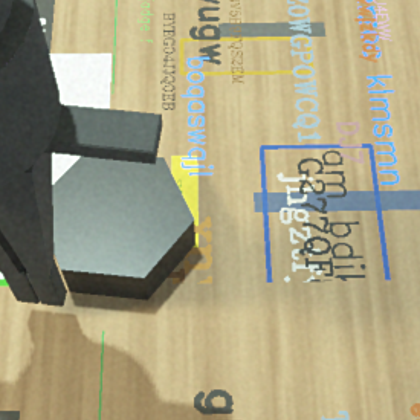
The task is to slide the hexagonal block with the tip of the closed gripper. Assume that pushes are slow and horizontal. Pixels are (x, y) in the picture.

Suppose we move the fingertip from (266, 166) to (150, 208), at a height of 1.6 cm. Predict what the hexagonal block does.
It slides along with almost no turn.
